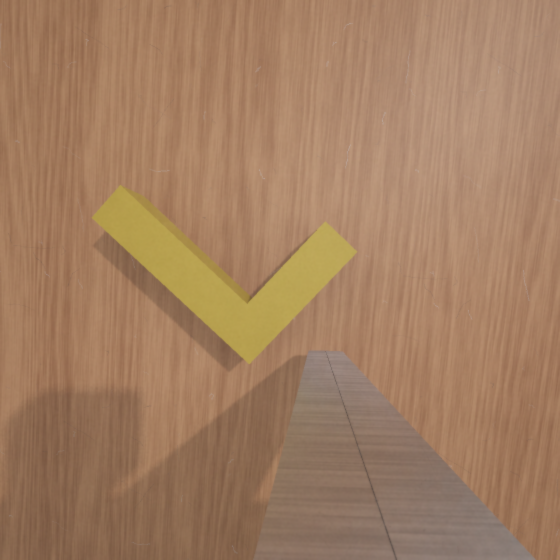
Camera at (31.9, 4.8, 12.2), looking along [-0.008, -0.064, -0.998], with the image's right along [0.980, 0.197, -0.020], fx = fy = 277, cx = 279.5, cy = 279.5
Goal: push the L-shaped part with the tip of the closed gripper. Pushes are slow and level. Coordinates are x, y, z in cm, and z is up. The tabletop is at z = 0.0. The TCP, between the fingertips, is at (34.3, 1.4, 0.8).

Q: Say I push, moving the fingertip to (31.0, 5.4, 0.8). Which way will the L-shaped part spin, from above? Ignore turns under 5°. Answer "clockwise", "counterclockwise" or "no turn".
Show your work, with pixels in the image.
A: The push goes from (324, 354) to (267, 243).
In the image, it goes mostly up.
The center of mass is at (230, 275).
The push's line passes right of the center of mass.
Pushing up, right of the center of mass, turns it counterclockwise.
Answer: counterclockwise
